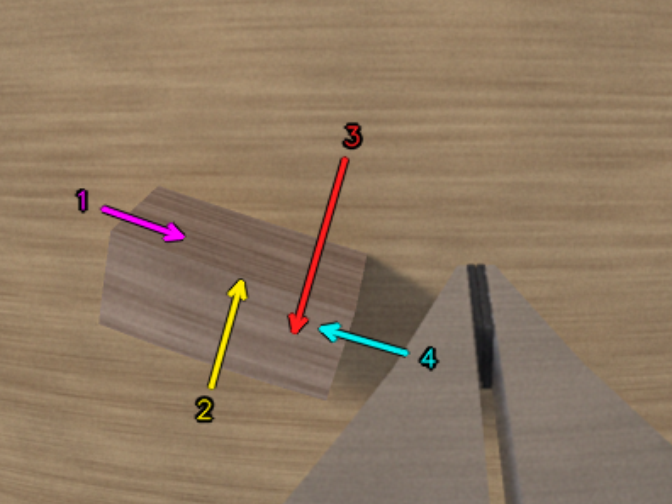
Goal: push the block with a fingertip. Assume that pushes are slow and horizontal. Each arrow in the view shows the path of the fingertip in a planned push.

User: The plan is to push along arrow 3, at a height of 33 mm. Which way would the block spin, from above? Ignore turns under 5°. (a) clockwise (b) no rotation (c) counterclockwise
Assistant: a
